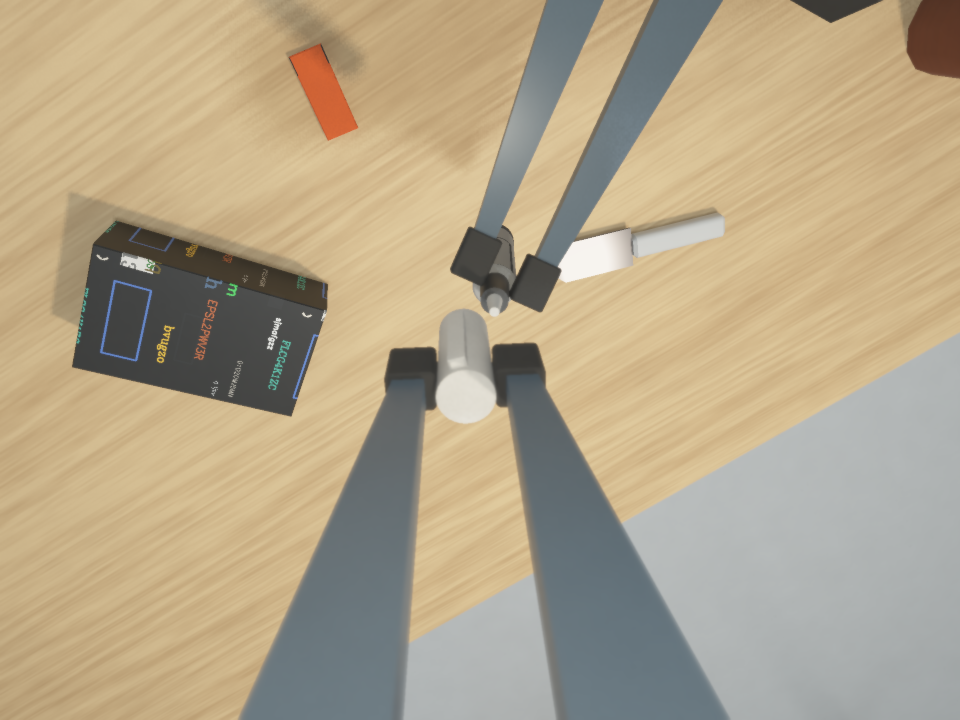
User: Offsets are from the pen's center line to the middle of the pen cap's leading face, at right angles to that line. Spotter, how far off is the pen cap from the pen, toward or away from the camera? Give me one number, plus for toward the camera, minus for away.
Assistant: -1.0 mm
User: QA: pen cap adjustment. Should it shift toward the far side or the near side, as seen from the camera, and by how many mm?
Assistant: Near side, 1.0 mm
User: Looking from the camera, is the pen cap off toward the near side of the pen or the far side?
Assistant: Far side
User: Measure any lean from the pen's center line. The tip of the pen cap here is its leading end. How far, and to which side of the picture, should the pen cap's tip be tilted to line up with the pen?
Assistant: 3.6° to the right
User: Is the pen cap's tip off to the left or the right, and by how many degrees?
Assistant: The left, 3.6°
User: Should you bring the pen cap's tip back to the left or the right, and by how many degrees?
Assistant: The right, 3.6°
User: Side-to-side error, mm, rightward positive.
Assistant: -8.1 mm
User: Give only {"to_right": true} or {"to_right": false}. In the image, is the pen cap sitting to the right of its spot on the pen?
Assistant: {"to_right": false}
